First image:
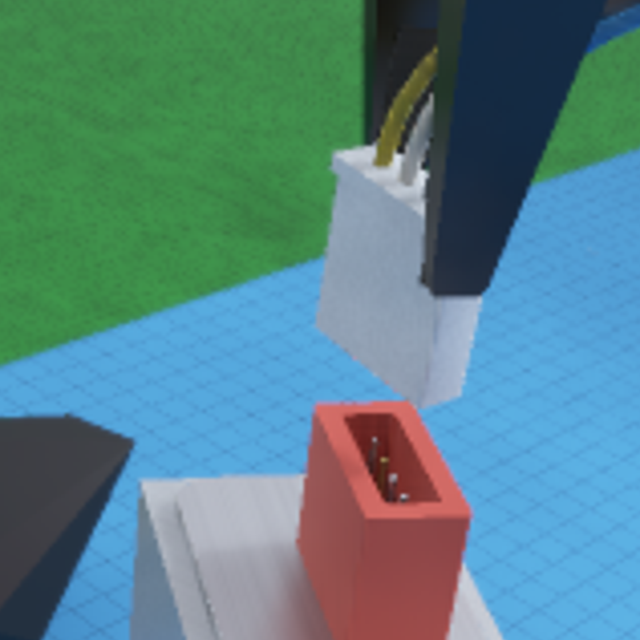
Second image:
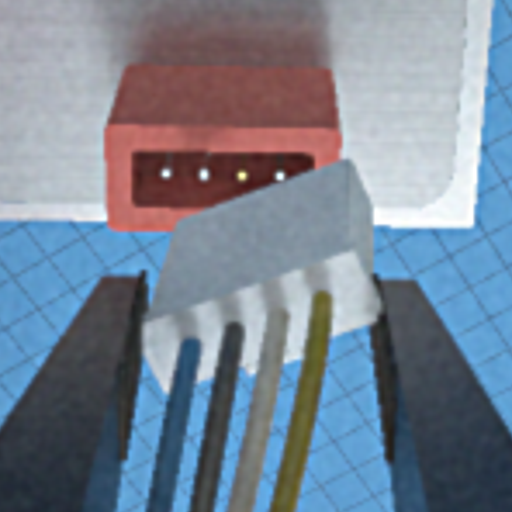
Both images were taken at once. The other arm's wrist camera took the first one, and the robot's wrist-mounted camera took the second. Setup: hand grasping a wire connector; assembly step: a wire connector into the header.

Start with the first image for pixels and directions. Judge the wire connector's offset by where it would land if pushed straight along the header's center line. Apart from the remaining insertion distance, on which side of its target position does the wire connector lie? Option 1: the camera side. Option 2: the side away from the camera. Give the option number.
2
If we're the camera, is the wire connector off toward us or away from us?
away from us
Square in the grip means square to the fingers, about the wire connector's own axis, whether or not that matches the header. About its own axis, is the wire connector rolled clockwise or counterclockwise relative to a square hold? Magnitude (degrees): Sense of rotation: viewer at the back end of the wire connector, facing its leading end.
25° counterclockwise
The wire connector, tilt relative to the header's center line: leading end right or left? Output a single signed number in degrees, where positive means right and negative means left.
-2
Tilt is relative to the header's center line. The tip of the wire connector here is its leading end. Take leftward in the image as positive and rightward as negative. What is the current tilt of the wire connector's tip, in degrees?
2°
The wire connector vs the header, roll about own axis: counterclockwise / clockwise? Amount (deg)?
25° counterclockwise
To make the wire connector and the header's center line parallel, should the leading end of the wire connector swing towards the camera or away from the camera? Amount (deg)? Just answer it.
4° towards
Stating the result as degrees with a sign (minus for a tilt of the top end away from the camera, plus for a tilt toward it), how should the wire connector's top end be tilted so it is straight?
-4°
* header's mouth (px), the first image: (390, 457)
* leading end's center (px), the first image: (385, 361)
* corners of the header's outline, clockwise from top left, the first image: (341, 414), (395, 413), (443, 502), (384, 504)
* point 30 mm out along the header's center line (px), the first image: (429, 218)
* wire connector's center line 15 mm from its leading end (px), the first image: (407, 247)
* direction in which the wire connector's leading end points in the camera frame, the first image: [-0.15, 0.77, 0.62]
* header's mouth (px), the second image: (222, 180)
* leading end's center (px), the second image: (274, 215)
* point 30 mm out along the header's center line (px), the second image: (211, 316)
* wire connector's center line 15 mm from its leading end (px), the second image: (262, 285)
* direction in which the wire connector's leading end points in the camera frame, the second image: [0.05, -0.40, 0.92]
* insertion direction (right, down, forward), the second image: [-0.02, -0.40, 0.92]
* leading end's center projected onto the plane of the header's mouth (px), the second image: (274, 178)
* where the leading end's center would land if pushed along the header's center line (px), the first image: (374, 432)
